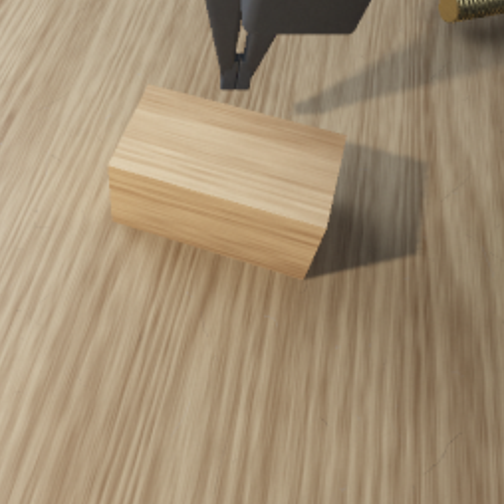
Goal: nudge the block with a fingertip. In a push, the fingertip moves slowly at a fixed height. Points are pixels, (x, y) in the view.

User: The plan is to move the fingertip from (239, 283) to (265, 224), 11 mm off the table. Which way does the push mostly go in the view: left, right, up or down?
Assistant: up

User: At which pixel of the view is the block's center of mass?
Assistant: (224, 180)

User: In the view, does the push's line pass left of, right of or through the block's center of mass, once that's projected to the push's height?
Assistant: Right of it

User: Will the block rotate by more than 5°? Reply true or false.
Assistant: true
